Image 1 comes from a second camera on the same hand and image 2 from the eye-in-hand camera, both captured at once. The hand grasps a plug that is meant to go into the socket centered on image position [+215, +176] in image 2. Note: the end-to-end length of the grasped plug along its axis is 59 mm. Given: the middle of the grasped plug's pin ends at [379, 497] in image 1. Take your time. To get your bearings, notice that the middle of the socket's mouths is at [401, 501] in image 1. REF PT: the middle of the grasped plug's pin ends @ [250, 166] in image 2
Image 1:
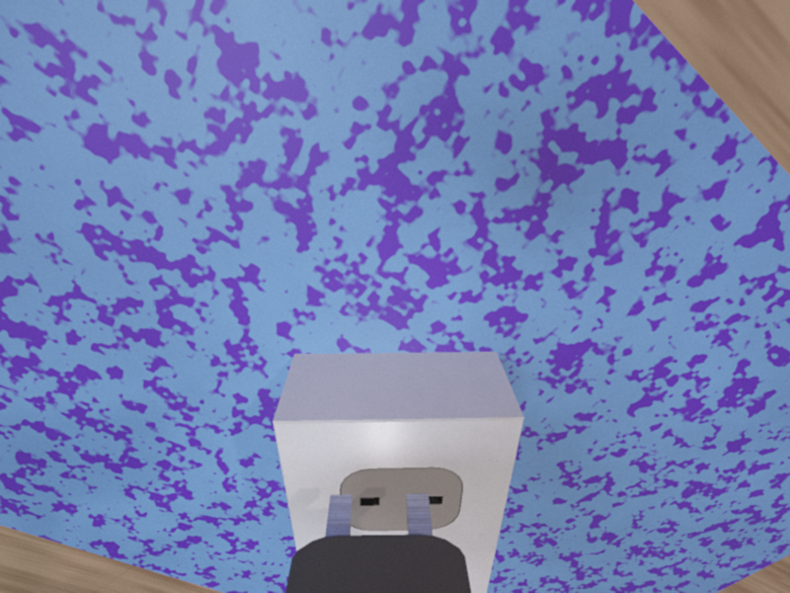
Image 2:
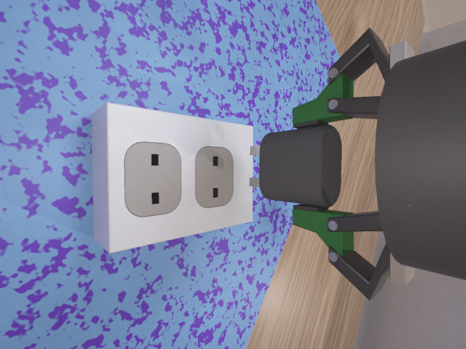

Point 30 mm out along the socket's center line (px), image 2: [246, 178]
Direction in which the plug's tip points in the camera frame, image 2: [-0.67, -0.03, 0.74]
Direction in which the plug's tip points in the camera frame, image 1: [-0.03, -0.47, 0.88]
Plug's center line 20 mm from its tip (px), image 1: [378, 570]
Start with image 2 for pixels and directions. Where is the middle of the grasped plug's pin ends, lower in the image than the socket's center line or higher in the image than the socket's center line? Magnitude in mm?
Higher, 8.0 mm
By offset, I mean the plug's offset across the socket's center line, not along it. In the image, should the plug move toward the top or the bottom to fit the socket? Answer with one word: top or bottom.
bottom
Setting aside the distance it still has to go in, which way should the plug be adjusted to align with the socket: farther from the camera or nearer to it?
Nearer
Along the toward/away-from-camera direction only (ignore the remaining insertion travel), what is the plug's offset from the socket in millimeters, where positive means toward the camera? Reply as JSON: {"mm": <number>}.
{"mm": -21.0}
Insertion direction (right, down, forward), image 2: [-0.67, -0.03, 0.74]
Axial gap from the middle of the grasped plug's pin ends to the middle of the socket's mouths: 13.6 mm
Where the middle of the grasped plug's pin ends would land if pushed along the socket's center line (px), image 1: [379, 459]
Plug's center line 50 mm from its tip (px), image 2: [316, 166]
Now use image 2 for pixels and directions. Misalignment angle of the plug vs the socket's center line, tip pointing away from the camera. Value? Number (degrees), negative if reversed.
0
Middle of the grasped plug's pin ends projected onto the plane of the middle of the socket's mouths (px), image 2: [237, 166]
